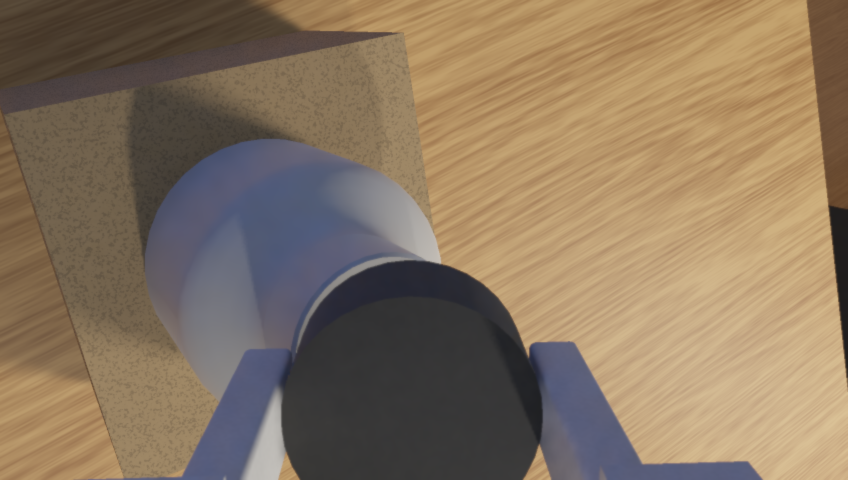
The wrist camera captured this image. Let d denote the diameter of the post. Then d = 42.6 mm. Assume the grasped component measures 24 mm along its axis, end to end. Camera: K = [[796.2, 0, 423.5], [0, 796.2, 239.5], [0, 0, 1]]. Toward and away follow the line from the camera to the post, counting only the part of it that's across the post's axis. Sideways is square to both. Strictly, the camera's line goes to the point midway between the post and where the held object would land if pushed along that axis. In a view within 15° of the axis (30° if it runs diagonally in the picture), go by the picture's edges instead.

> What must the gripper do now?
Swing the grasped component's back end 18° up in the image and 21° farther from the camera, pivoting on its leading end. Then slide it straight on.
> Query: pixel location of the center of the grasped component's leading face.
(411, 368)
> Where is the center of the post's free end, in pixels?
(383, 346)
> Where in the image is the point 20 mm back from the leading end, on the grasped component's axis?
(412, 412)
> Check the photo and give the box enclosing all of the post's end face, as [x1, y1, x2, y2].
[296, 257, 462, 432]
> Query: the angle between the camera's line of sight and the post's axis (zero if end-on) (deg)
34°
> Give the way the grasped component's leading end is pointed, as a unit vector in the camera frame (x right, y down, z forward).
[-0.02, -0.25, 0.97]
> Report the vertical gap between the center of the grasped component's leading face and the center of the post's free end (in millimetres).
13.2 mm
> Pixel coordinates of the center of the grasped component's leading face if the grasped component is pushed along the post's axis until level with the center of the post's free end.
(383, 346)
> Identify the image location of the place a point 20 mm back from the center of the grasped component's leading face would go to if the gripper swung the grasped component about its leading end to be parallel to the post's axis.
(462, 407)
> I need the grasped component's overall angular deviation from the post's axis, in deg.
28°
